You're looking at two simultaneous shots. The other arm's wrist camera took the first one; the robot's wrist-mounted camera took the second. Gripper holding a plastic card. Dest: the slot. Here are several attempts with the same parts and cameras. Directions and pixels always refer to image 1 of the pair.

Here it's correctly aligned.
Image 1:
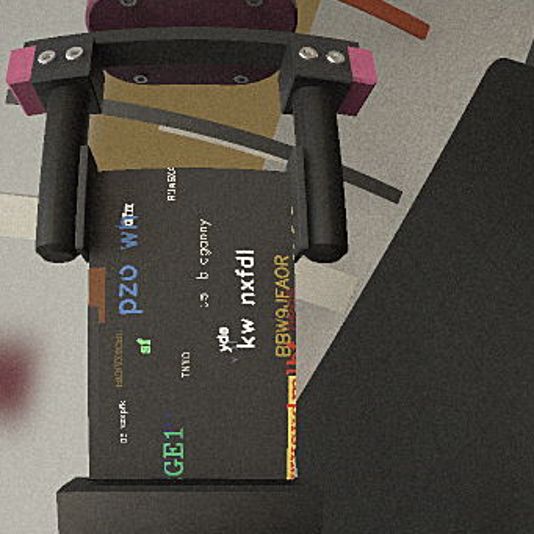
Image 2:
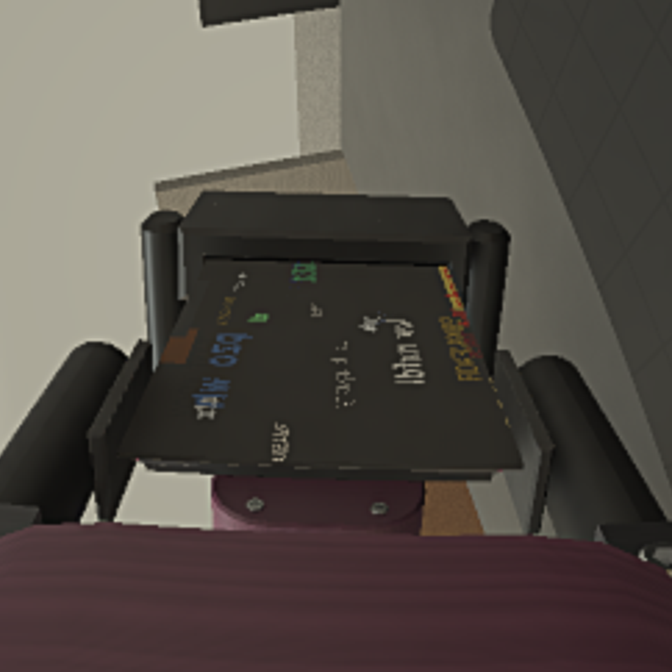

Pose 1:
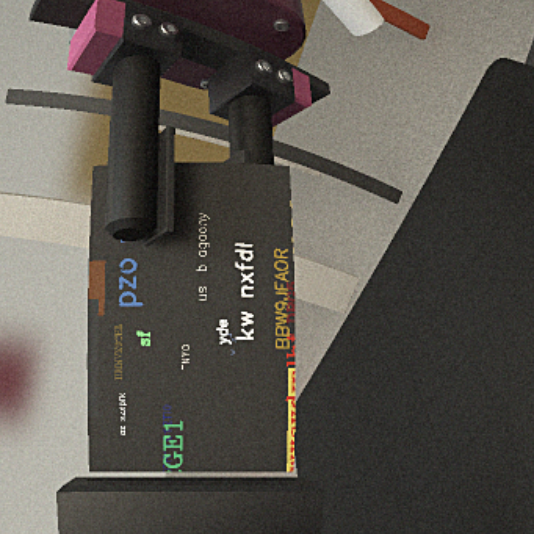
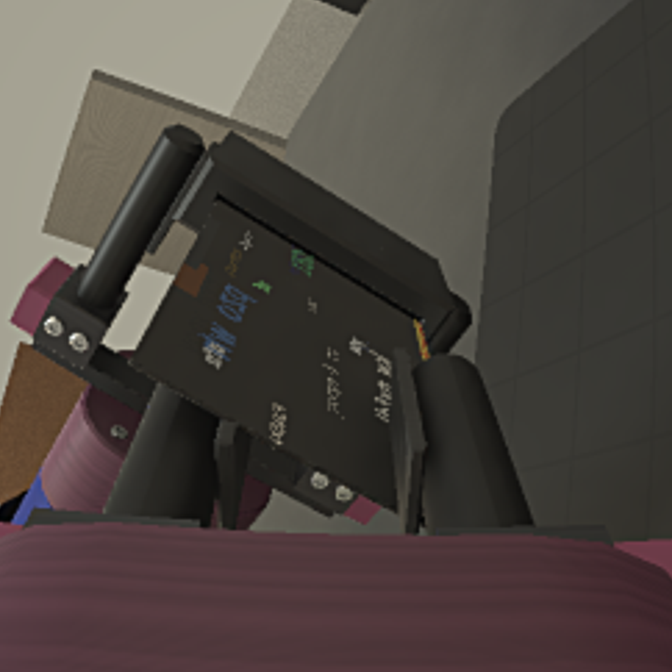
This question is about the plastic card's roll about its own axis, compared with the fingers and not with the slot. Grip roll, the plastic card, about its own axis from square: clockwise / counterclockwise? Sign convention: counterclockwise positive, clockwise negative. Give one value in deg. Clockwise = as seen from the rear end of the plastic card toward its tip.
-31

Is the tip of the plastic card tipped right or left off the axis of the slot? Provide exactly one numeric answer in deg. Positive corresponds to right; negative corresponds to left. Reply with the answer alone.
0

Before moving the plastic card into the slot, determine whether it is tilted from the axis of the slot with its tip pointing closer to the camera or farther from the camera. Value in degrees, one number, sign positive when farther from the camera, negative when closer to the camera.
0

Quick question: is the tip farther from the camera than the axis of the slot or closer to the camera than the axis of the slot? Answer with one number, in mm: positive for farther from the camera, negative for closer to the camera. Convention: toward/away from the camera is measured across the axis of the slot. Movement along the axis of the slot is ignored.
0.0
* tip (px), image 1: (191, 471)
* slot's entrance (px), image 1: (191, 479)
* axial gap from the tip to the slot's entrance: 2.1 mm

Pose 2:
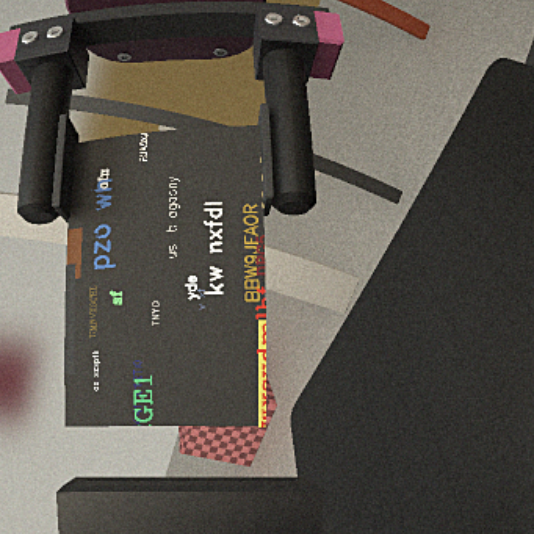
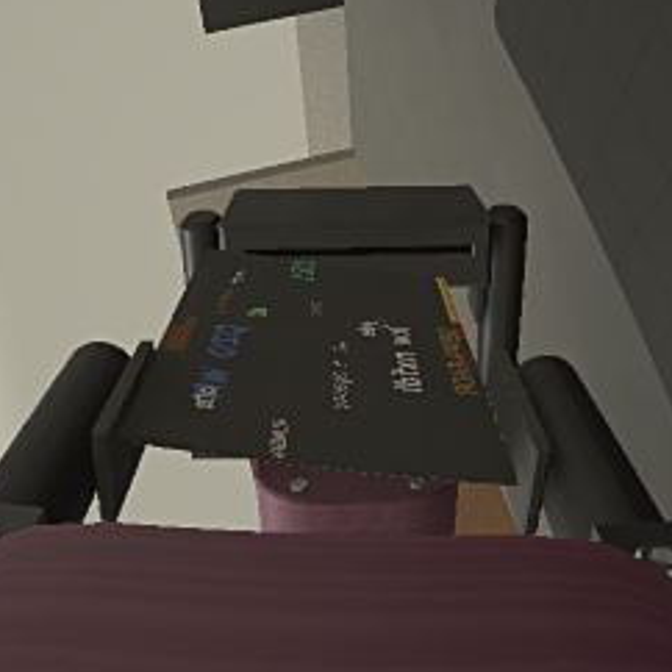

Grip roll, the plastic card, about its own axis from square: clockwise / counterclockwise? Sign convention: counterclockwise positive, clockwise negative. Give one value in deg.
-6

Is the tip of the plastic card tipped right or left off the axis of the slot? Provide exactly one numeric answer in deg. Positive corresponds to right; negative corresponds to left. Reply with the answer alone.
0

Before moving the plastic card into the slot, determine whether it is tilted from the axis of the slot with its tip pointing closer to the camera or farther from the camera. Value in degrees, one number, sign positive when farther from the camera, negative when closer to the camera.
0

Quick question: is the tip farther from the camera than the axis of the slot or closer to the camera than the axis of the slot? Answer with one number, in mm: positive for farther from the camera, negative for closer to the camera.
1.6
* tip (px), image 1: (161, 426)
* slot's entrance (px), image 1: (191, 479)
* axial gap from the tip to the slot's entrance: 14.0 mm

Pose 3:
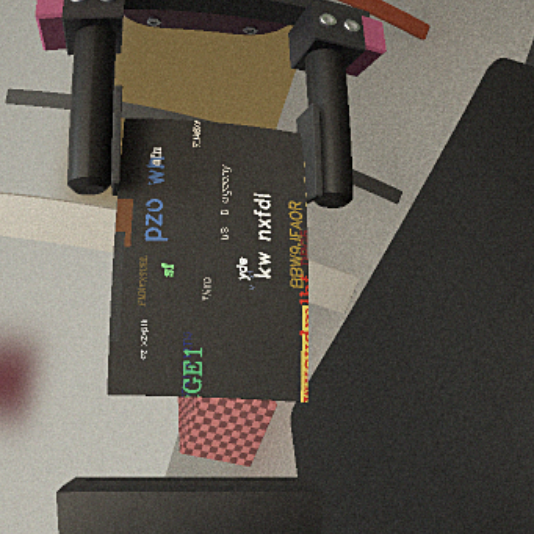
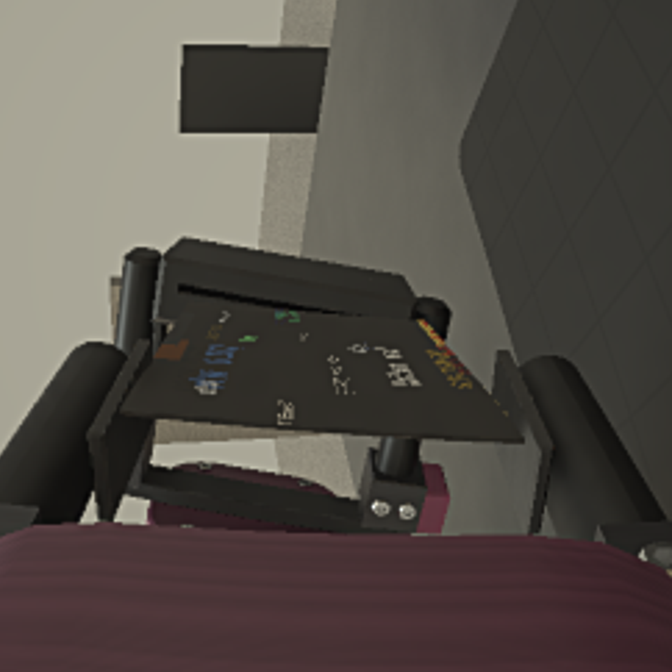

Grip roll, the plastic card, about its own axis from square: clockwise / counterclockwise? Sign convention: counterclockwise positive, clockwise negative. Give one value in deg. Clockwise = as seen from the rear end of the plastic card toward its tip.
-4

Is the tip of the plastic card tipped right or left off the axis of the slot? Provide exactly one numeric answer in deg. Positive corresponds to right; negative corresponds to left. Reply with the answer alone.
-2

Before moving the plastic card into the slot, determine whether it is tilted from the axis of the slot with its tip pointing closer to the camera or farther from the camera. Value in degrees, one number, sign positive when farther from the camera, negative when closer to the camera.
-3

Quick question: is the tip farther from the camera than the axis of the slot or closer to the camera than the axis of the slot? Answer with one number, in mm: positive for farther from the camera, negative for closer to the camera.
4.0
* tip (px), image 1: (209, 397)
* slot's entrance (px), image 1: (191, 479)
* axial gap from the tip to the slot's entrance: 21.5 mm
